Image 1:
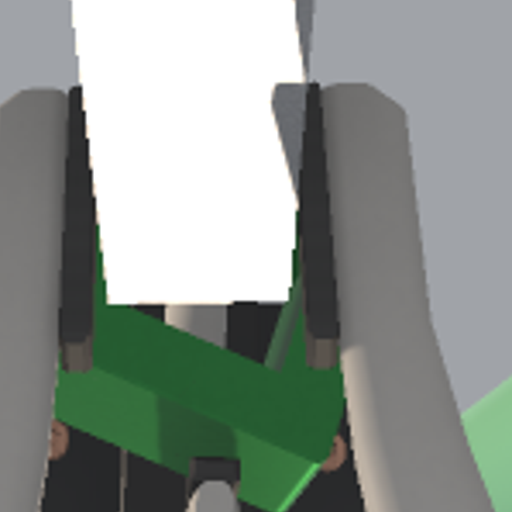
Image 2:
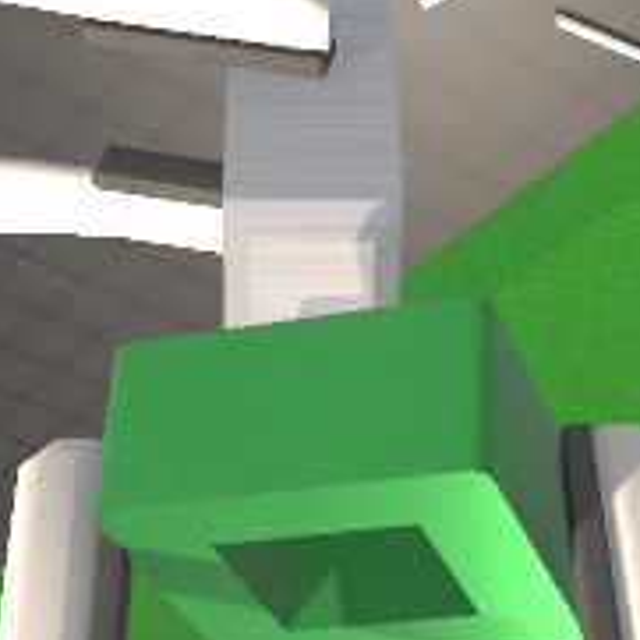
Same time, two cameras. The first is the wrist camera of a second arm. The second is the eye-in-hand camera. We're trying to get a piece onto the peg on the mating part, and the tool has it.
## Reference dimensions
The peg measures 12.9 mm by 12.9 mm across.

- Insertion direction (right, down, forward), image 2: [-0.01, -0.65, 0.76]
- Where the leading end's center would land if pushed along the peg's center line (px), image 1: (230, 191)
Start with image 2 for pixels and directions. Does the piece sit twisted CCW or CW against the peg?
It sits twisted 20° CCW.
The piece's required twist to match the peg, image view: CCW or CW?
CW
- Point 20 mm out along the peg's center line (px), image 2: (314, 495)
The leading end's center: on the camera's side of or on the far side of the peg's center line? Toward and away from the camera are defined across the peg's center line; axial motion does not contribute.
Camera's side
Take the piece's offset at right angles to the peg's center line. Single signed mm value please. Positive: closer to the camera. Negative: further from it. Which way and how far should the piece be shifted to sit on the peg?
-2.4
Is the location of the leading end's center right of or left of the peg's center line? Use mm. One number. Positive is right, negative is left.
3.0
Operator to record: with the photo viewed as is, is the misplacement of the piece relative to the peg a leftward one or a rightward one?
Rightward
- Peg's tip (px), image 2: (311, 285)
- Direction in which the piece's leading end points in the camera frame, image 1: [0.24, -0.60, -0.76]
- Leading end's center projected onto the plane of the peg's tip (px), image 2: (352, 259)
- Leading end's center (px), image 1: (228, 269)
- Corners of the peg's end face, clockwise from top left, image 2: (250, 239), (375, 240), (370, 329), (250, 329)
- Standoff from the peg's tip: 15.2 mm
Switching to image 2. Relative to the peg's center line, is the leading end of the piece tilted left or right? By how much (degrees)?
4° right
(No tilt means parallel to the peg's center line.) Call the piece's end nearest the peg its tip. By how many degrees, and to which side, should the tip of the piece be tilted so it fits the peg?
4° to the left
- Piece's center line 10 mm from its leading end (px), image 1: (199, 320)
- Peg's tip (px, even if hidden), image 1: (197, 228)
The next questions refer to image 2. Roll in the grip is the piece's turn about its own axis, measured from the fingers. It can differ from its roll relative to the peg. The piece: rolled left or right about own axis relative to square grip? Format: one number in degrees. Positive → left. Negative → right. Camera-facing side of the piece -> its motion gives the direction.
18
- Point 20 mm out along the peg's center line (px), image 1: (198, 325)
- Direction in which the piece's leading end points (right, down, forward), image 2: [0.06, -0.82, 0.58]
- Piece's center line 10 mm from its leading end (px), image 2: (350, 552)
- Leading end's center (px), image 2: (358, 413)
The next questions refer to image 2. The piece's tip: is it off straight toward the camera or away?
Toward, by 14°.
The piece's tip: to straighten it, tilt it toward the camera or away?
Away, by 14°.
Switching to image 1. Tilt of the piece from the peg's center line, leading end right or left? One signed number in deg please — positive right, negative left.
14
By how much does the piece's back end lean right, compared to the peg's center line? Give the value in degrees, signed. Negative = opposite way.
-14
